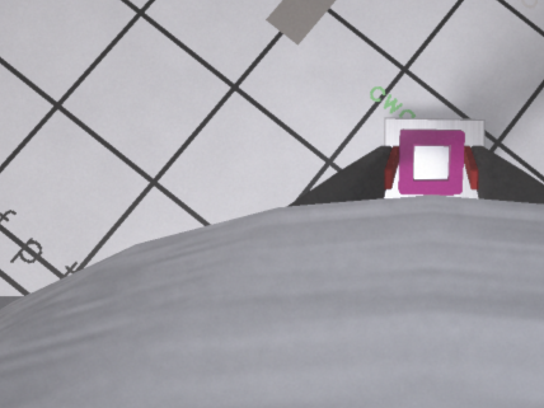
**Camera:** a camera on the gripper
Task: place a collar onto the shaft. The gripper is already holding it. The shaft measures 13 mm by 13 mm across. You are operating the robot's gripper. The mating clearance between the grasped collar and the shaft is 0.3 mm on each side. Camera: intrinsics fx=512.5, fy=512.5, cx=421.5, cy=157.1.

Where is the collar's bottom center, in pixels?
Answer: (430, 160)
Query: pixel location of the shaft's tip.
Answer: (431, 163)
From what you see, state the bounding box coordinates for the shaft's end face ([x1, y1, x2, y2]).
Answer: [414, 145, 448, 180]
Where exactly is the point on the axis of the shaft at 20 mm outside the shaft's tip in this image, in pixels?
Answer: (435, 158)
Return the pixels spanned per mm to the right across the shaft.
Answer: 2.6
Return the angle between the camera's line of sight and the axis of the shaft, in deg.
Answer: 6
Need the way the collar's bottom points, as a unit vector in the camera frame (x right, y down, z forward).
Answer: [-0.12, -0.19, 0.97]
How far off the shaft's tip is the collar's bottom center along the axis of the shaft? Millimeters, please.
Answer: Hard to tell from nearly end-on: probably 0 to 19 mm. A look from the side would help.
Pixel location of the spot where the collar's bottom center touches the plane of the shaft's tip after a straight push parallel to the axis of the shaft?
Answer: (429, 161)
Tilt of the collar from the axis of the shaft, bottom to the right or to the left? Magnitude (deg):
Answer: Hard to tell from this view: somewhere between 16° left and 12° right. A closer look or another angle would help.
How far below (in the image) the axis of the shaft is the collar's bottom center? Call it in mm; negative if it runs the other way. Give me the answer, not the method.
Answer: -0.6
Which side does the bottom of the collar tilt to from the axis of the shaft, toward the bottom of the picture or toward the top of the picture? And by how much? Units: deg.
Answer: Unclear from this view: probably between 23° up and 6° down. I'd look again from closer, or from another side.
